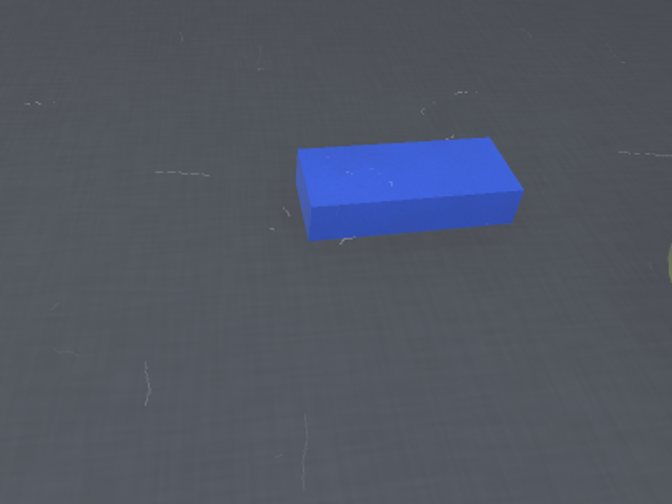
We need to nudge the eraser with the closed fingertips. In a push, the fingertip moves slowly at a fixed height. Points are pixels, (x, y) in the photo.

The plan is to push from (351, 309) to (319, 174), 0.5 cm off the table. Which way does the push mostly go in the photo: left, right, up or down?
up

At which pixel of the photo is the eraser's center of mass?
(404, 186)

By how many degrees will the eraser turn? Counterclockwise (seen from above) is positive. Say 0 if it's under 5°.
-39
